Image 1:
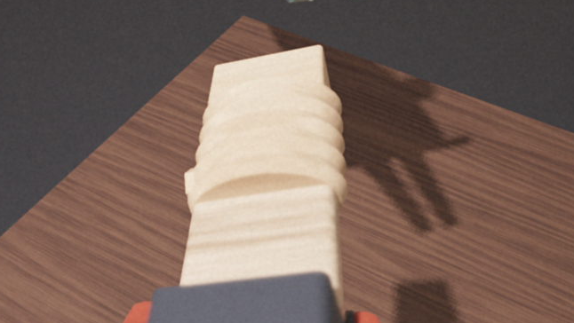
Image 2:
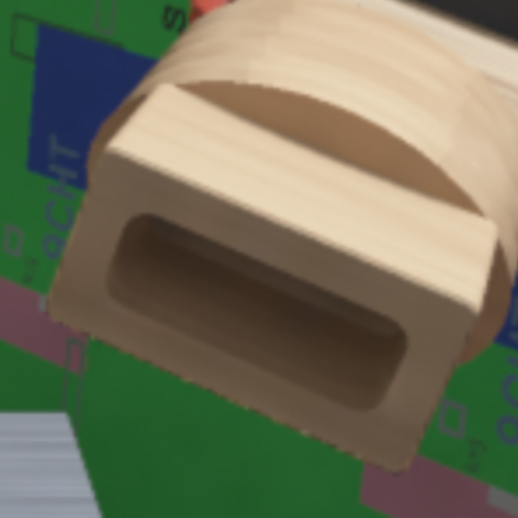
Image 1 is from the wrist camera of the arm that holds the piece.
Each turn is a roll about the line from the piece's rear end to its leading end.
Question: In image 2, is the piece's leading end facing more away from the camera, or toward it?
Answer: Toward
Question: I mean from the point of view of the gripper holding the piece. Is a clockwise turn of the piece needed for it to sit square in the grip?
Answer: Yes
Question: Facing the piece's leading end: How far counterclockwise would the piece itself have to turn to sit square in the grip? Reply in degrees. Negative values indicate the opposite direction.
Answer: 15
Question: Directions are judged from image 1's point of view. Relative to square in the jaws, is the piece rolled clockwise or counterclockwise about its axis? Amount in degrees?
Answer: Counterclockwise, 15°
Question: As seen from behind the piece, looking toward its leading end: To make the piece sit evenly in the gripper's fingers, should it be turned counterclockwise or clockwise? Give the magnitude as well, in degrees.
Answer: Clockwise, 15°
